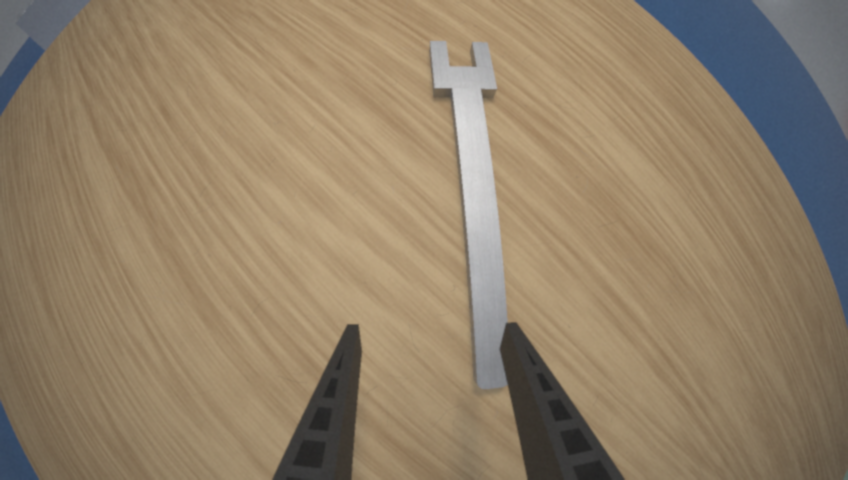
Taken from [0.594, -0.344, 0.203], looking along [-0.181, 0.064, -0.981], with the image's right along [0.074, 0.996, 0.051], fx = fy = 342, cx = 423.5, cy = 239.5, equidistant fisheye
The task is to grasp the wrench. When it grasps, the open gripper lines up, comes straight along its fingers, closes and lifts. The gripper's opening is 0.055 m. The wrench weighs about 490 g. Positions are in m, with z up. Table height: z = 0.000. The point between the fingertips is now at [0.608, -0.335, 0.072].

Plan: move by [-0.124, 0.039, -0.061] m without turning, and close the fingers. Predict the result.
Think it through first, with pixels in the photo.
Open fingertips: [427, 121] and [510, 126]
Their height above the table: 0.011 m
Way in: clear.
The fingers overlap it by 0.008 m from their tips.
Width at the pads: 0.020 m
Once gripped, the pads press on it about 5° from head-on.
Weight: about 490 g
Center of mass: [475, 174]
The pads can hold that.
Answer: It's held firmly, and lifts cleanly.

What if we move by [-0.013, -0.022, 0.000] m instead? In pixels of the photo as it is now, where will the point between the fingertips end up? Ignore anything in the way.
[372, 308]

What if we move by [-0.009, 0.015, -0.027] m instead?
[457, 310]

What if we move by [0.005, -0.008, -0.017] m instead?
[411, 348]

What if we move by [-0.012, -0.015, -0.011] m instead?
[392, 310]
